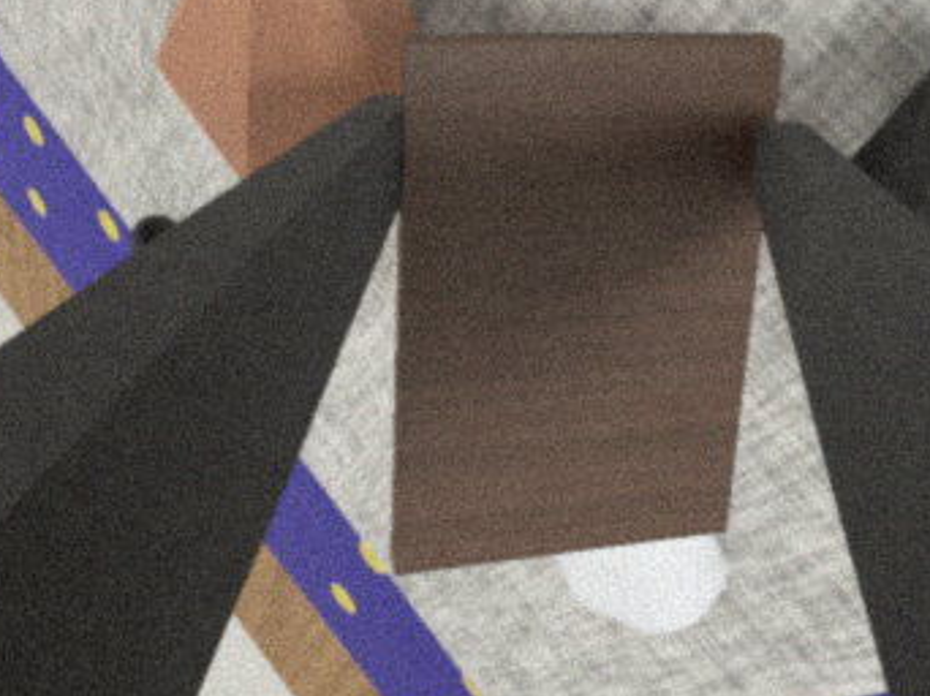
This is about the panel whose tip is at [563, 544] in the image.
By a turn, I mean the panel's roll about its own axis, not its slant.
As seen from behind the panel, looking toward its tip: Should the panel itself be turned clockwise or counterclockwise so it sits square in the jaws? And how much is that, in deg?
Clockwise, 18 deg

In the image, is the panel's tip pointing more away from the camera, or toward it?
Away

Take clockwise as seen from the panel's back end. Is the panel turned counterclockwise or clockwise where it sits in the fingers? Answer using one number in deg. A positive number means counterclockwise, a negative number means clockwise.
18

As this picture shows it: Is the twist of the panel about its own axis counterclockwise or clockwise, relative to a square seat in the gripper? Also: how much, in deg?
Counterclockwise, 18 deg
